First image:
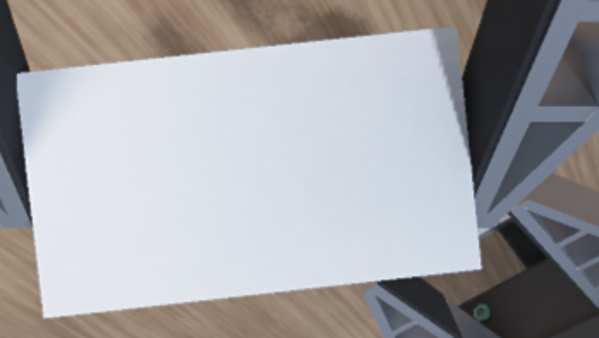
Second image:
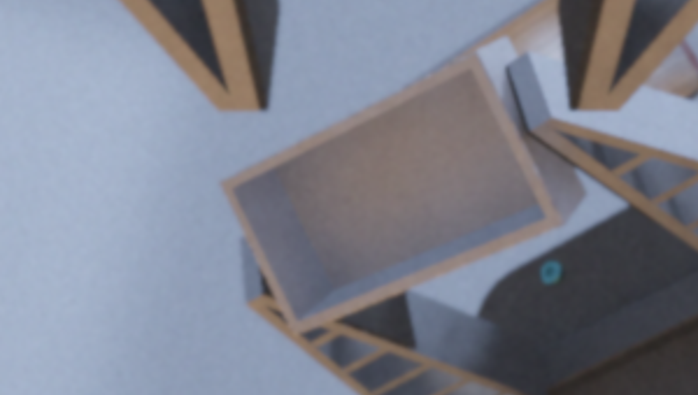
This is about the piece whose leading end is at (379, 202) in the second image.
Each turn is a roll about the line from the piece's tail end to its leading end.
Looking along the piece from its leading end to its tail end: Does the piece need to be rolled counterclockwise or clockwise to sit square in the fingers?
Counterclockwise
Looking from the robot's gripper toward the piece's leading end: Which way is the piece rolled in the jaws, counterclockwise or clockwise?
Counterclockwise
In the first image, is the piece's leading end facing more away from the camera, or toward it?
Away
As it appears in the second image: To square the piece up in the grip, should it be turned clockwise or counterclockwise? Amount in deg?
Counterclockwise, 6.3 degrees
